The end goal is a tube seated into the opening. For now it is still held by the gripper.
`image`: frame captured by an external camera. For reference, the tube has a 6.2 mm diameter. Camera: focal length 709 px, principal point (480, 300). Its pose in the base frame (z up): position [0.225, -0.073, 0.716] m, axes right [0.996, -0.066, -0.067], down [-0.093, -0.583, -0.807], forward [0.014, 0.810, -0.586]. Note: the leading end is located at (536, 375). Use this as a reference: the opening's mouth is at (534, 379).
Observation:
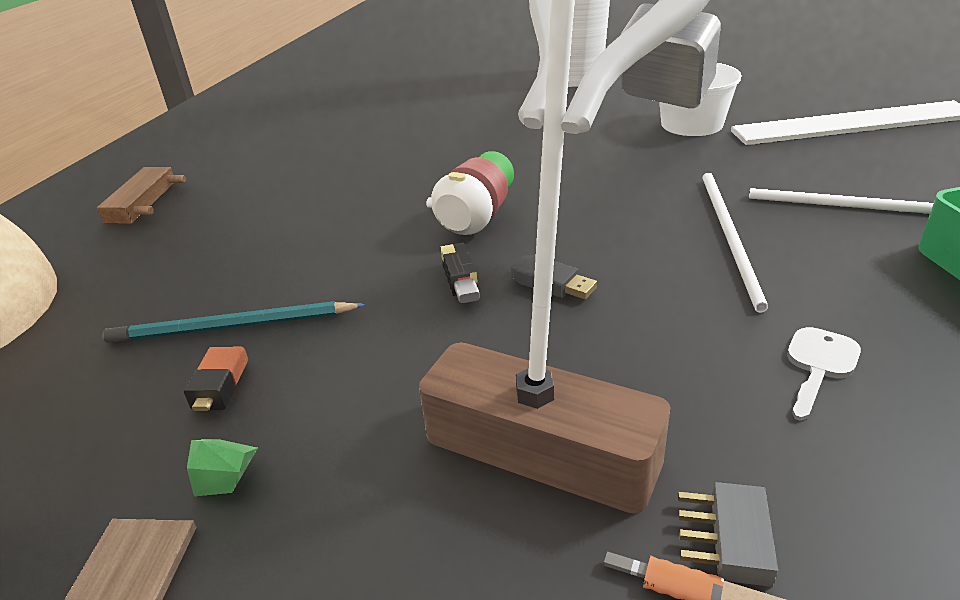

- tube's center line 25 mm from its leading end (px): (540, 321)
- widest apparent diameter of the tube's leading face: 17 px
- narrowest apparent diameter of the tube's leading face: 11 px

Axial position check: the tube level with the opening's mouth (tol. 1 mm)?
yes
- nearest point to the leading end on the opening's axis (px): (534, 378)
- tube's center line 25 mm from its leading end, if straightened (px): (535, 322)
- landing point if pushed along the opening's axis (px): (536, 376)

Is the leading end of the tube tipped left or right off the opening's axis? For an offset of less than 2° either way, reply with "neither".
left

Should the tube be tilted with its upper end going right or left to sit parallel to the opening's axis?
left

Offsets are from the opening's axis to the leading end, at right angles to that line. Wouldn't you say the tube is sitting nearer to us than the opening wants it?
No

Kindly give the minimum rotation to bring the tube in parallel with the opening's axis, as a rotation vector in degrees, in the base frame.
[1, -4, 0]

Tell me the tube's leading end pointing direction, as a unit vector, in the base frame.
[-0.08, -0.02, -1.00]

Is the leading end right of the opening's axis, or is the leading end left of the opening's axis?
right

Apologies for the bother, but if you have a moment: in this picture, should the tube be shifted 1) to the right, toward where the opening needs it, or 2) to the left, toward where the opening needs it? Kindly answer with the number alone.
2

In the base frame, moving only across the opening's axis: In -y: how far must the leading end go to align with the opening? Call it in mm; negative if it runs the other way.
2

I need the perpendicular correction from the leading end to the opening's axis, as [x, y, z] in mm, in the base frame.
[-1.0, -1.6, 0.0]

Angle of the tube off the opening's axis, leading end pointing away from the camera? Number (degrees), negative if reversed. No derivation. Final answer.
-1

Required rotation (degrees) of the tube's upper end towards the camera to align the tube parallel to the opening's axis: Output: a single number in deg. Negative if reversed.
1
